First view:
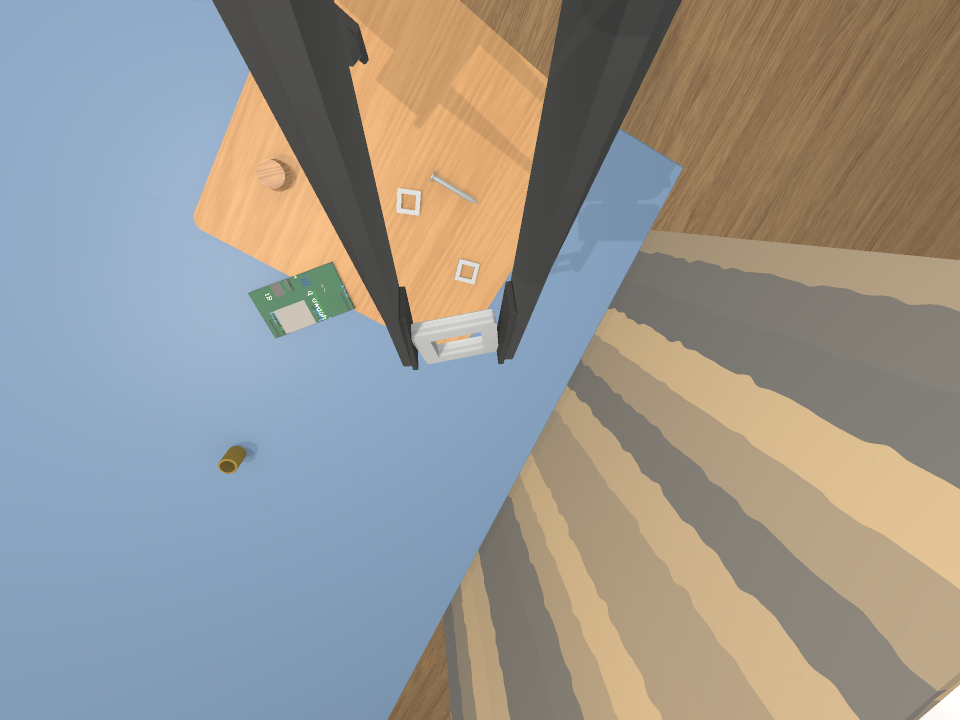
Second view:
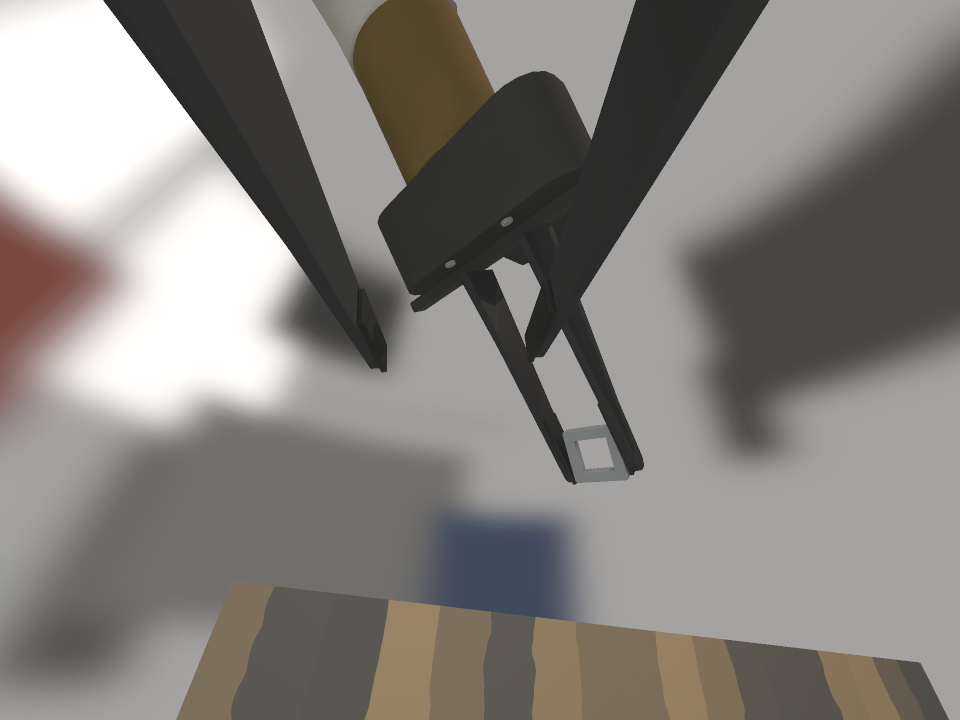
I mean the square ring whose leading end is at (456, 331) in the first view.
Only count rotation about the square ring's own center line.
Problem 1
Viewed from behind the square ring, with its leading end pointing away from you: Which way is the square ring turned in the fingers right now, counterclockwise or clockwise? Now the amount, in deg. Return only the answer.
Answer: 8 degrees counterclockwise
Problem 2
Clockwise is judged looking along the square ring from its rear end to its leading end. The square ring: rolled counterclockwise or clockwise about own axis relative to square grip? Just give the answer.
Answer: Counterclockwise
